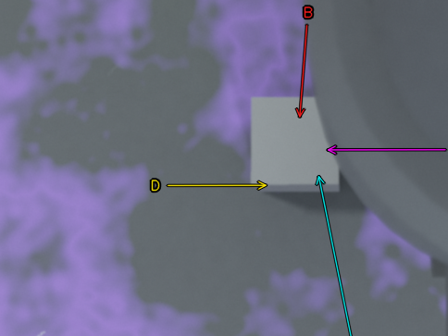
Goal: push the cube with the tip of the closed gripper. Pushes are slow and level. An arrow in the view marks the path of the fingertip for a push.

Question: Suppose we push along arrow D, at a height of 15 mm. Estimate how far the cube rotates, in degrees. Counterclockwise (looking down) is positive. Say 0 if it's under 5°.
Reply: 16
